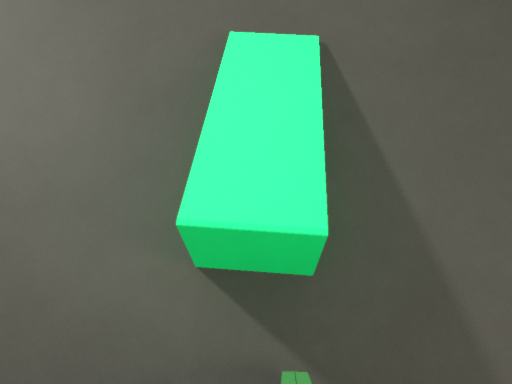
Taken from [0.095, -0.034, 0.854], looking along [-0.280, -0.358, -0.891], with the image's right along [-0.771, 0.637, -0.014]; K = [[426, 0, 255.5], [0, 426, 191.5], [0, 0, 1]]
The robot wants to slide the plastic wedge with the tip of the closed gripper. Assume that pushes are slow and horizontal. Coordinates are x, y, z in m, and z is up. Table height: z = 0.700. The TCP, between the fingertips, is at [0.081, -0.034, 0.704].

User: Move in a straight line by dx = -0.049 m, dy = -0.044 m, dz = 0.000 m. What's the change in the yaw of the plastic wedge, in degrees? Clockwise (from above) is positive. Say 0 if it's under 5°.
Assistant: -15

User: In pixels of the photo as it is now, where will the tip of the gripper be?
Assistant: [311, 198]

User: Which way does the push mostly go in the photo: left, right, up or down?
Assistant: up
